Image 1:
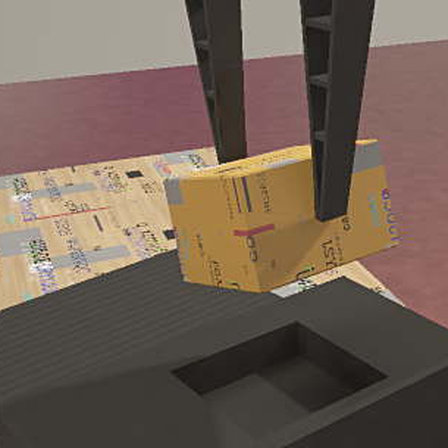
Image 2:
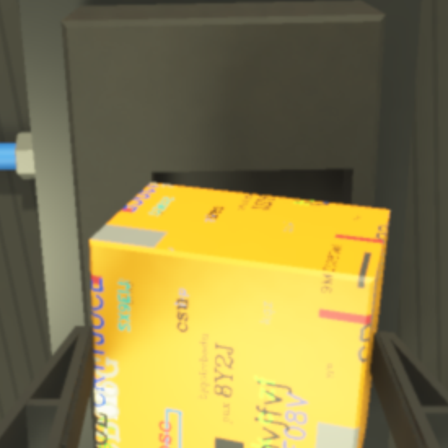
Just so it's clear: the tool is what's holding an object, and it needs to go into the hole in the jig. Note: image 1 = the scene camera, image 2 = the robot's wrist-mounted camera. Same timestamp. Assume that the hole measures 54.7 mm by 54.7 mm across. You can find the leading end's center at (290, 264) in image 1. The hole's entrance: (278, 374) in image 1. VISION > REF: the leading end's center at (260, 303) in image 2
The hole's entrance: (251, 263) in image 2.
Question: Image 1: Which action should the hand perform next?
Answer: Tilt the object's back end 9 degrees right and 13 degrees closer to the camera, pivoting on its leading end. Turn it 2 degrees counterclockwise, as seen from its back end. Shift the object 5.5 mm left and 3.8 mm closer to the camera. Then push it straight in.

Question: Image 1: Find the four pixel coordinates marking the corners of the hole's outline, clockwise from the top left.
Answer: (169, 371), (296, 321), (389, 376), (255, 440)

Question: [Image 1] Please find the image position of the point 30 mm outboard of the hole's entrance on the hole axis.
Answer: (275, 295)

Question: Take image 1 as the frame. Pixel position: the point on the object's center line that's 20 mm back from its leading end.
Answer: (278, 207)

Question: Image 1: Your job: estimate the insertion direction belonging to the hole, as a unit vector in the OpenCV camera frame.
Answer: [0.00, 0.97, 0.26]

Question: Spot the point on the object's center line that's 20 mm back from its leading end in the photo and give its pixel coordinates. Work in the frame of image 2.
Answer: (241, 344)

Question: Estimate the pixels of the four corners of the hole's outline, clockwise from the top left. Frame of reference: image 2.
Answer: (151, 172), (353, 168), (344, 346), (158, 349)

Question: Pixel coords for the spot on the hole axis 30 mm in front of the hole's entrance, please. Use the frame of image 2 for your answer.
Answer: (258, 311)

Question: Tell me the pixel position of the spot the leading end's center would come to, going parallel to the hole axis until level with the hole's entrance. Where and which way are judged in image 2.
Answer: (251, 240)

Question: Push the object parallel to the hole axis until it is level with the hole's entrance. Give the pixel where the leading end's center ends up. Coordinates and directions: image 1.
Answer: (294, 367)
